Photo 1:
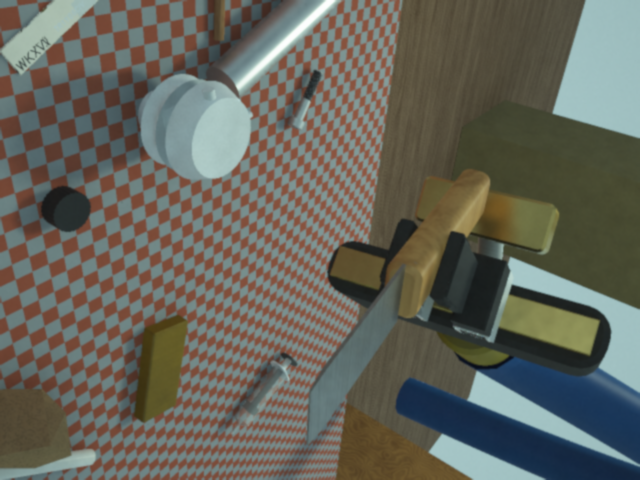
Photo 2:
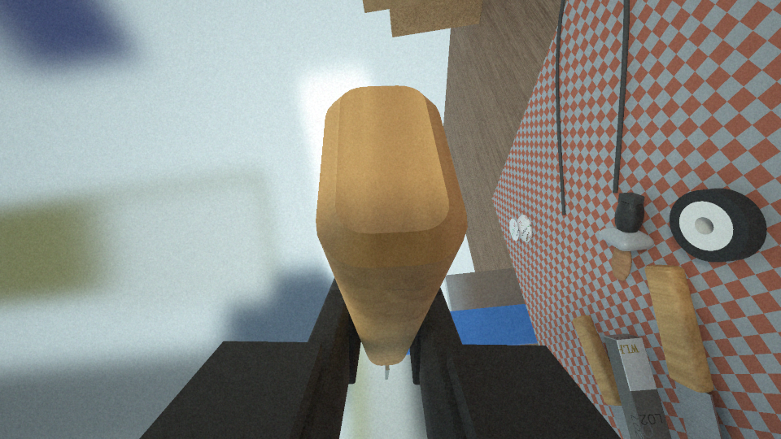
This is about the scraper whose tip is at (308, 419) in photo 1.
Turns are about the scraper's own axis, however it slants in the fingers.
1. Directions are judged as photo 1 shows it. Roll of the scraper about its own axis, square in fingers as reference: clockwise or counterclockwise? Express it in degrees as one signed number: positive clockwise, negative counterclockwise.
4

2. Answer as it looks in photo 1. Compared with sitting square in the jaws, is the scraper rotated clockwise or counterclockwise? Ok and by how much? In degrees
clockwise, 4°

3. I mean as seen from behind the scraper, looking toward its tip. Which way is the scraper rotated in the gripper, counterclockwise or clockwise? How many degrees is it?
counterclockwise, 4°
